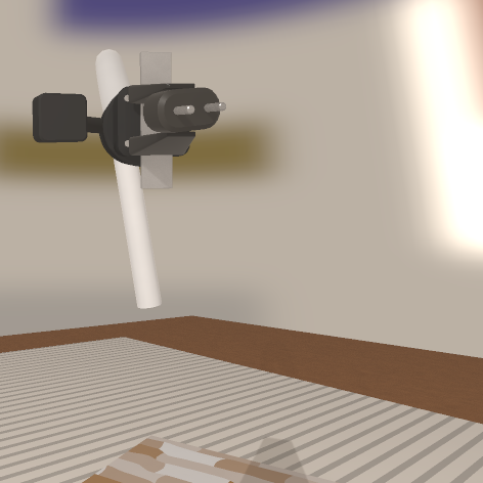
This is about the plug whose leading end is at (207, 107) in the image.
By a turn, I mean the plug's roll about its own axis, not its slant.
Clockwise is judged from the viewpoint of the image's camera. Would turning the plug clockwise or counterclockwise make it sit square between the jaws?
Clockwise
